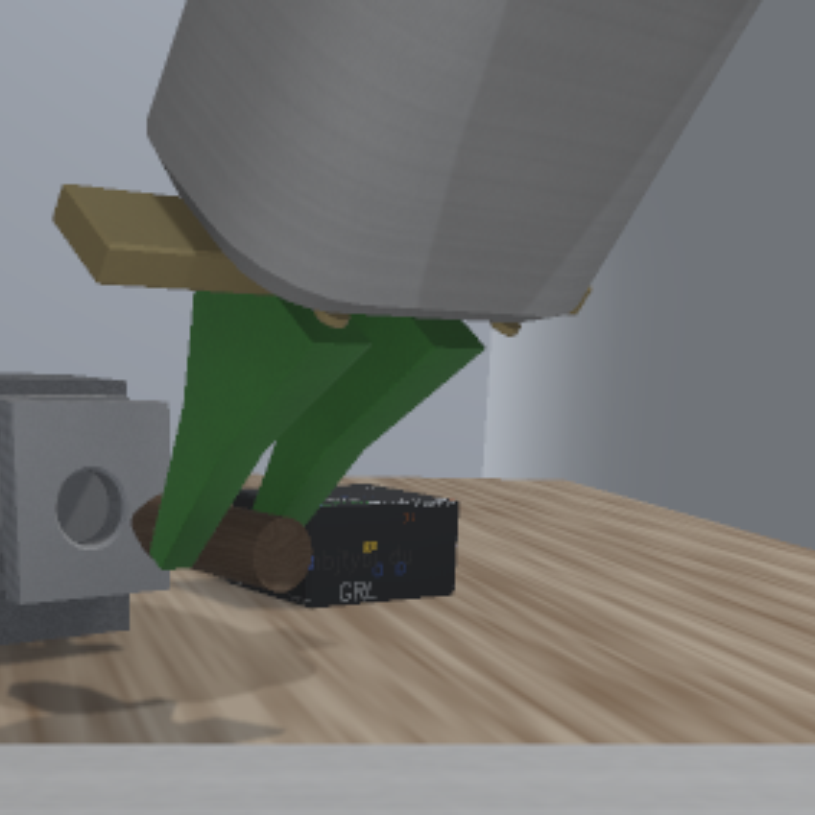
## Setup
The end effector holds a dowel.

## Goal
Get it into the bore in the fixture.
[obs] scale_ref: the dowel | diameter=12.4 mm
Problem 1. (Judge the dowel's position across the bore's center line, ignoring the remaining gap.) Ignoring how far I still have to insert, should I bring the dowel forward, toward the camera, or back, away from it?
I should bring it back.
